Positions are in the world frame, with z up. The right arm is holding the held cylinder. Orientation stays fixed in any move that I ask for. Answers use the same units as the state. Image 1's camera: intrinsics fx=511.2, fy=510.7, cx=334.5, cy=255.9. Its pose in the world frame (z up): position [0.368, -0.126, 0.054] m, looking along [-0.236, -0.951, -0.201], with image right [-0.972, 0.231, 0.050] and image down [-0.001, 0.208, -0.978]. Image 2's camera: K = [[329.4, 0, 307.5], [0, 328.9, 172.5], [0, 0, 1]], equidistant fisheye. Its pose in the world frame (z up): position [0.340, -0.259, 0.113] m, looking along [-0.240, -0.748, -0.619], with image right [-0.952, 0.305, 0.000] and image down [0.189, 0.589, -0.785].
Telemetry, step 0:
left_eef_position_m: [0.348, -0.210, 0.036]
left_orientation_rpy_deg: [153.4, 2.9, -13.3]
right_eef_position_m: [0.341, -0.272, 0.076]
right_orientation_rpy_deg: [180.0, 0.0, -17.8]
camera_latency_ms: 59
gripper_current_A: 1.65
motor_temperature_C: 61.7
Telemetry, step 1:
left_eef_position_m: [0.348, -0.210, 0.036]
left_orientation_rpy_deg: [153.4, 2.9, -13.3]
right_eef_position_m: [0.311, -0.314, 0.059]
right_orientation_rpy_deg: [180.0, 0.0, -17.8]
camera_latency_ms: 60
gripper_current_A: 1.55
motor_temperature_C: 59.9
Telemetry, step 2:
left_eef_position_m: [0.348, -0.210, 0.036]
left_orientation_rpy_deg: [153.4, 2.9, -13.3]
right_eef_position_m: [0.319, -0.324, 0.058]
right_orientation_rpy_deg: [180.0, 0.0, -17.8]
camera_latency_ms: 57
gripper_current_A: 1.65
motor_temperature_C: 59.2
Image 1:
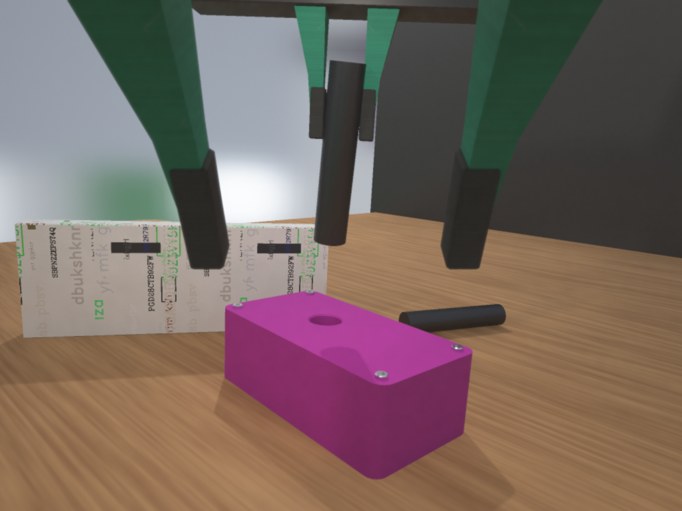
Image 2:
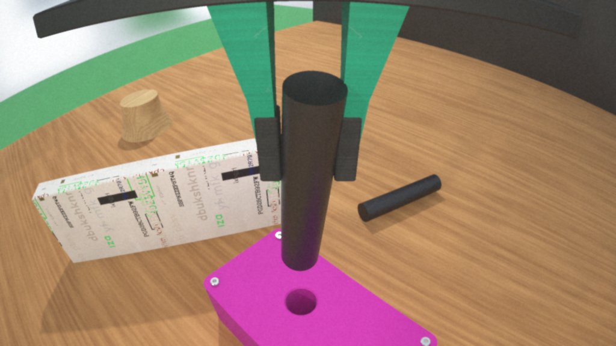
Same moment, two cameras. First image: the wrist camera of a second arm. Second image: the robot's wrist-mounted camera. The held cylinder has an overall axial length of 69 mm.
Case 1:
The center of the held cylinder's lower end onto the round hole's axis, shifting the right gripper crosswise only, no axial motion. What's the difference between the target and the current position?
[0.000, 0.000, 0.000]
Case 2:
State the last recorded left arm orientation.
[153.4, 2.9, -13.3]
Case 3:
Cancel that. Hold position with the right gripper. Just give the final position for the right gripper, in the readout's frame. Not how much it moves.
[0.319, -0.324, 0.058]
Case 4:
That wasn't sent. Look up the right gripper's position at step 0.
[0.341, -0.272, 0.076]
